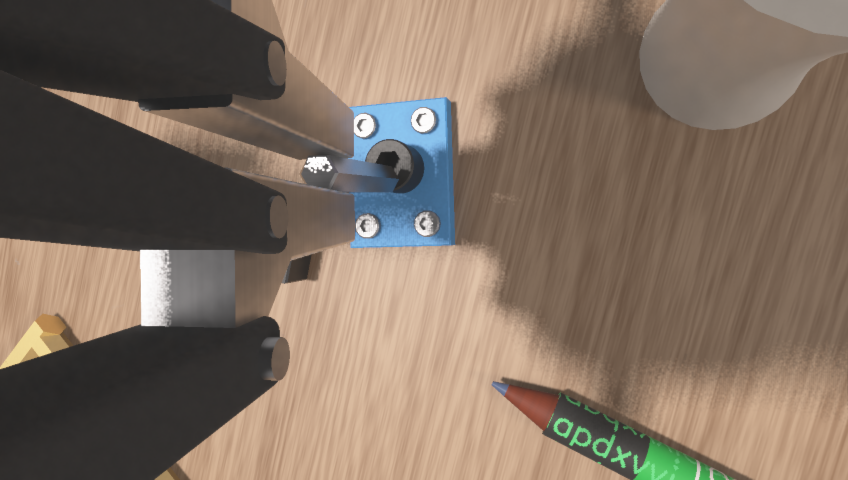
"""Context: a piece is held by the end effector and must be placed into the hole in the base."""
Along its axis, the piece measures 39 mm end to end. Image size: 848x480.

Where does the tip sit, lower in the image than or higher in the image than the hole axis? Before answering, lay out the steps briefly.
Tip at (385, 179), hole at (388, 164)
Gap along the axis ≈ 3.0 mm
Pushed straight in, it lands at (389, 180)
Its miss has a component of 14.7 px toward the bottom of the picture
Scale that way ≈ 4.3 px/mm
Offset = 14.7 / 4.3 = 3.4 mm
=> lower

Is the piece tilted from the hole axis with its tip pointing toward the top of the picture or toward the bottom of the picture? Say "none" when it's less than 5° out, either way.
none

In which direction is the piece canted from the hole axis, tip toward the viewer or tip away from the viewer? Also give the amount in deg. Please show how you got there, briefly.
If it were straight, the piece would be seen about 21° from end-on
It's seen about 16° from end-on
Its tail end leans 21 - 16 = 5° toward the viewer, so its tip points away from the viewer
=> 5° away

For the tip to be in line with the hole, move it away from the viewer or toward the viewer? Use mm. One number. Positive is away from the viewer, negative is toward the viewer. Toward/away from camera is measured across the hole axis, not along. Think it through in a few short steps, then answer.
Tip at (385, 179), hole at (388, 164)
Gap along the axis ≈ 3.0 mm
Pushed straight in, it lands at (389, 180)
Its miss has a component of 5.6 px toward the viewer
Scale that way ≈ 4.02 px/mm
Offset = 5.6 / 4.02 = 1.4 mm
=> 1.4
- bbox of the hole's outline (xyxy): [374, 151, 402, 178]
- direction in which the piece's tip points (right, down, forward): [0.21, -0.08, 0.98]
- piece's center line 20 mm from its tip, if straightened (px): (349, 170)
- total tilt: 6°
